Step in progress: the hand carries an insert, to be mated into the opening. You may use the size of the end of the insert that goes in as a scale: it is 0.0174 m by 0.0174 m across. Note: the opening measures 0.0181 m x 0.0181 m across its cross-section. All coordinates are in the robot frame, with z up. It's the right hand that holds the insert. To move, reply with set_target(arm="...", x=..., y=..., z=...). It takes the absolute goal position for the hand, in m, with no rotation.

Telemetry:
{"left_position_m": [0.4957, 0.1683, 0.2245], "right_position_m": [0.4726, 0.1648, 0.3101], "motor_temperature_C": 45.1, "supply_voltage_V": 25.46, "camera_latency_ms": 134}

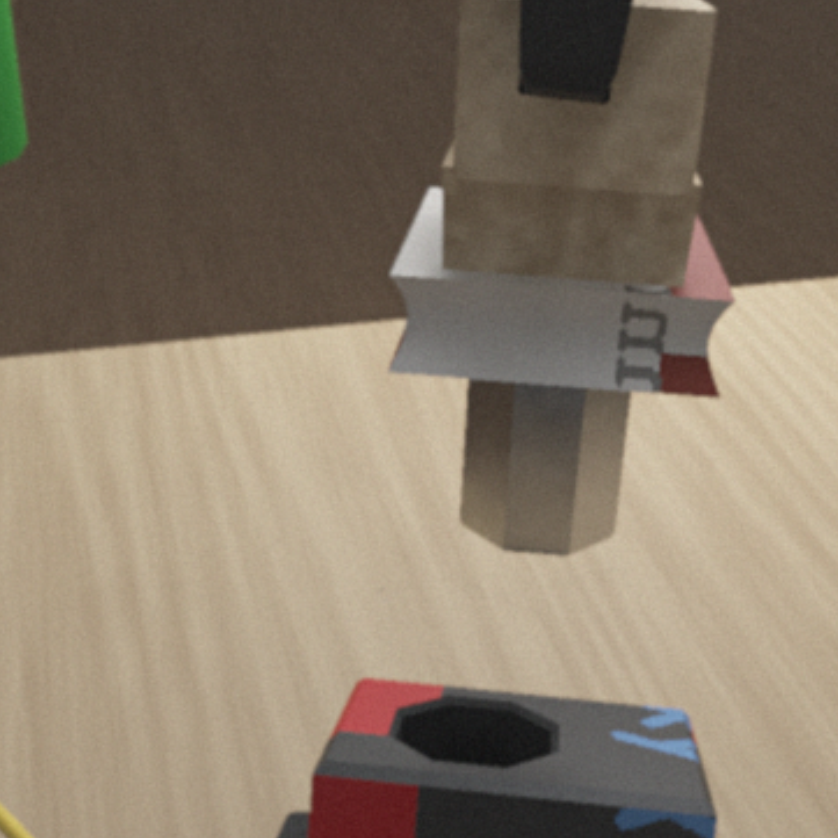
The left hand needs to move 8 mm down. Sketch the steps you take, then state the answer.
Now at [0.4957, 0.1683, 0.2245]
Move by [0.0000, 0.0000, -0.0080]
x: 0.4957 + 0.0000 = 0.4957
y: 0.1683 + 0.0000 = 0.1683
z: 0.2245 - 0.0080 = 0.2165
So: set_target(arm="left", x=0.4957, y=0.1683, z=0.2165)
